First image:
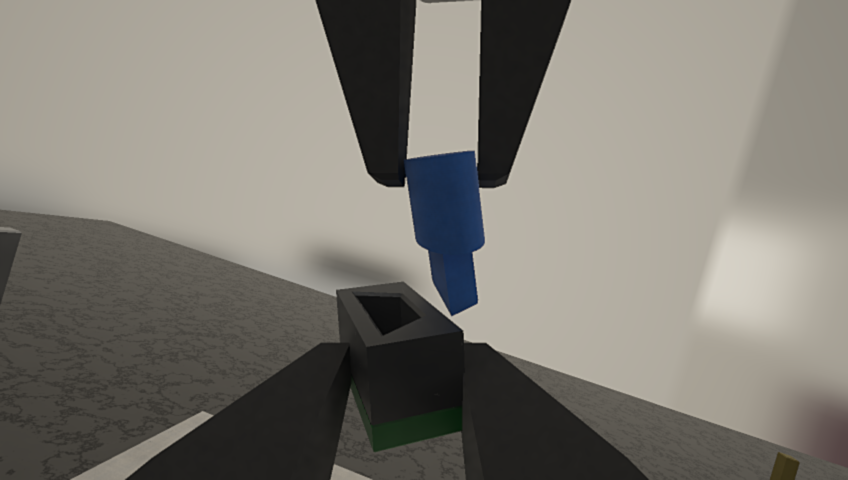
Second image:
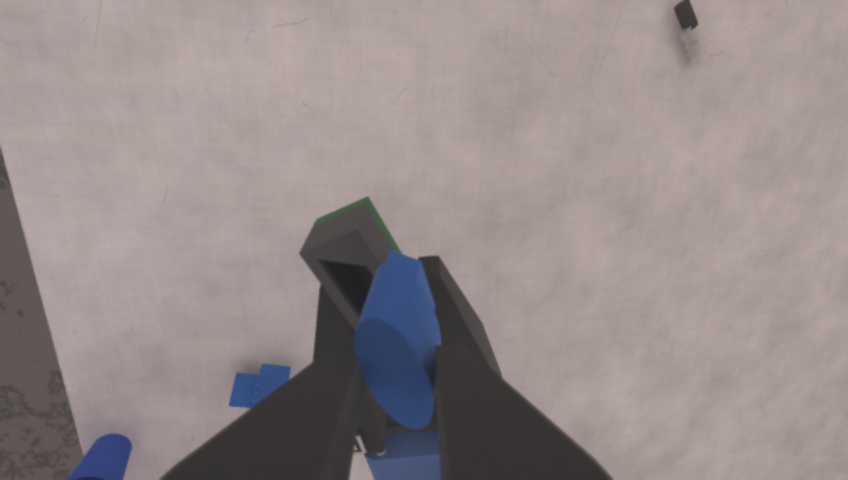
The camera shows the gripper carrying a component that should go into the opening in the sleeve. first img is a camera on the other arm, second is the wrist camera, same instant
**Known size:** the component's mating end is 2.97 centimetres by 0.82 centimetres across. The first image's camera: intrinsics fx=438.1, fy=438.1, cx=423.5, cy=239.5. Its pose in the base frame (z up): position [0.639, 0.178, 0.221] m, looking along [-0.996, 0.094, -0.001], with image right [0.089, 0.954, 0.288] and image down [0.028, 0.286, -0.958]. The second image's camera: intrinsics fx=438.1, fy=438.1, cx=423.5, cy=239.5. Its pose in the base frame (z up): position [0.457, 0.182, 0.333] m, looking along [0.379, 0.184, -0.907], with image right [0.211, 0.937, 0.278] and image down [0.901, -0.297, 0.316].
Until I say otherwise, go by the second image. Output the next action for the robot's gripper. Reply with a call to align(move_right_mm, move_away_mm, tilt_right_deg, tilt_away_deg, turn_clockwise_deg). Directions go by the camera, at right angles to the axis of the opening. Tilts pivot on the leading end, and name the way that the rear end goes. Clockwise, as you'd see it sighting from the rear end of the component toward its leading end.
align(-15.7, 9.1, 5, -4, -11)
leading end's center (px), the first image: (455, 295)
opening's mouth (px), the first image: (389, 306)
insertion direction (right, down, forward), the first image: [0.04, 0.99, 0.16]
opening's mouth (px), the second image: (365, 297)
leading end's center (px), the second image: (416, 284)
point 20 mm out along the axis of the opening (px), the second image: (355, 339)
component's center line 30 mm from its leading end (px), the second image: (400, 355)
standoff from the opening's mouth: 0.9 mm
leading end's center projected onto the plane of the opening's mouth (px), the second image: (416, 282)
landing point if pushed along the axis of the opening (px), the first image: (455, 299)

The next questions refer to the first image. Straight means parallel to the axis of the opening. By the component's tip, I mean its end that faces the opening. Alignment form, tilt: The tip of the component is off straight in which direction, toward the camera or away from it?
The tip is off straight by 2° away from the camera.
